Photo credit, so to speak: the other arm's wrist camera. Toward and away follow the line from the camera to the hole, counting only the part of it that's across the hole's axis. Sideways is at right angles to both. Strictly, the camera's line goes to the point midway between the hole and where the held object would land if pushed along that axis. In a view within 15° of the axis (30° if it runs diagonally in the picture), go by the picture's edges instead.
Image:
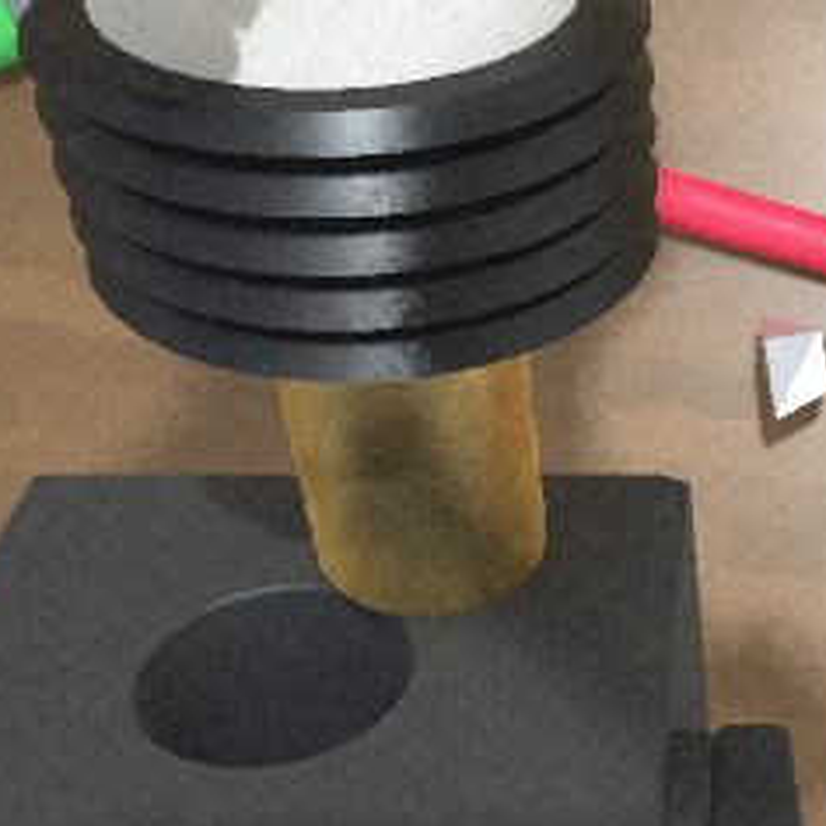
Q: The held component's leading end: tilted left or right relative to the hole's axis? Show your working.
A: Leading end at (434, 548)
20 mm back along its center line: (374, 196)
If it were straight, that would be at (356, 190)
The difference has a component of 15.6 px right
At about 22.33 px/mm, that's 15.6 / 22.33 = 0.7 mm
Its back end leans asin(0.7 / 20) = 2° that way, so its leading end points left
Answer: left
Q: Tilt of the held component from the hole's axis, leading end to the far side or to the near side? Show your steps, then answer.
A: Leading end at (434, 548)
20 mm back along its center line: (374, 196)
If it were straight, that would be at (356, 190)
The difference has a component of 7.8 px to the near side
At about 10.08 px/mm, that's 7.8 / 10.08 = 0.8 mm
Its back end leans asin(0.8 / 20) = 2° that way, so its leading end points to the far side
Answer: far side
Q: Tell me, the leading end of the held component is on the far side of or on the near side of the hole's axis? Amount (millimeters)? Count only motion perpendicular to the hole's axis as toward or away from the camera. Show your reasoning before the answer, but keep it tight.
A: Leading end at (434, 548), hole at (275, 670)
Gap along the axis ≈ 0.4 mm
Pushed straight in, it lands at (435, 554)
Its miss has a component of 79.6 px to the far side
Scale that way ≈ 11.61 px/mm
Offset = 79.6 / 11.61 = 6.9 mm
Answer: far side, 6.9 mm
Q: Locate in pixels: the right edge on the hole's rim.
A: (412, 640)
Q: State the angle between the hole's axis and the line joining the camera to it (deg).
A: 52°
